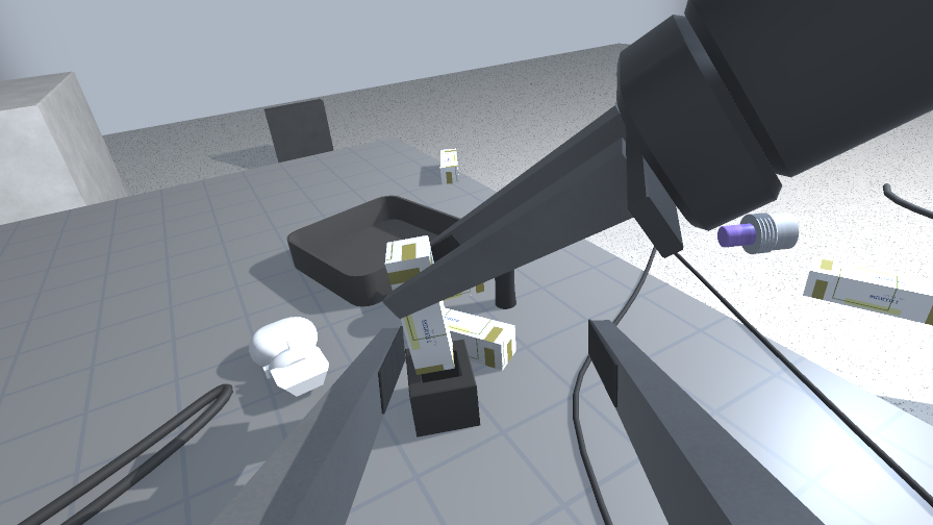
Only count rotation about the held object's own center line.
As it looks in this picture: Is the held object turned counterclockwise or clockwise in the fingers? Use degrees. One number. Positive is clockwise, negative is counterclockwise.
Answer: -19
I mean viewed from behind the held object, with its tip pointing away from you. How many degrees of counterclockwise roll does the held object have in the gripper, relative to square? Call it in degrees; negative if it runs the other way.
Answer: 19
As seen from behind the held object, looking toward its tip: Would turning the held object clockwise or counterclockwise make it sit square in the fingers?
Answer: Clockwise
